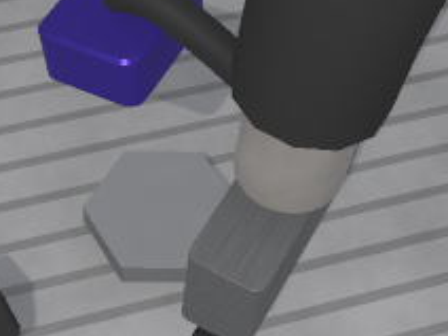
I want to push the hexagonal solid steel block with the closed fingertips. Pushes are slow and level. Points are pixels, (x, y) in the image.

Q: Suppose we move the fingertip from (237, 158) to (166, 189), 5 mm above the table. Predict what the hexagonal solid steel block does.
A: It slides, and turns counterclockwise by about 25° (seen from above).
